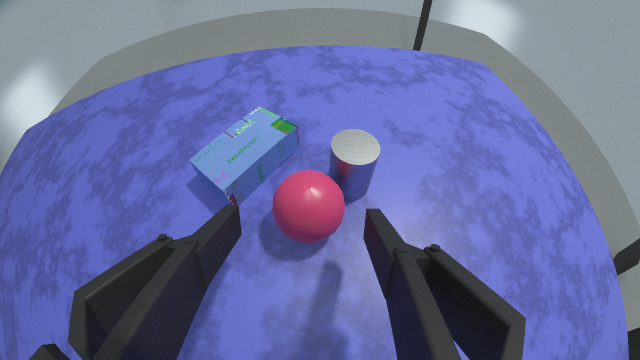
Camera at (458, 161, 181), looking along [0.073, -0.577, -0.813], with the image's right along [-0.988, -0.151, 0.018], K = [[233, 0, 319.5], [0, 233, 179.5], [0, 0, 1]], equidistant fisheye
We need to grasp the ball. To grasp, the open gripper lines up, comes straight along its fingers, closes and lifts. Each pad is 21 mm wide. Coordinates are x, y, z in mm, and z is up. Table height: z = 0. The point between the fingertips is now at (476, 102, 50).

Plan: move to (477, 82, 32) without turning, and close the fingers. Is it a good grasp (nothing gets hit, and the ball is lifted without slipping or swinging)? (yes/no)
yes

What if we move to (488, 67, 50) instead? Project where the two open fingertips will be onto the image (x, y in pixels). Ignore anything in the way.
(241, 174) and (351, 177)

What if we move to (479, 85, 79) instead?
(232, 171) and (370, 174)
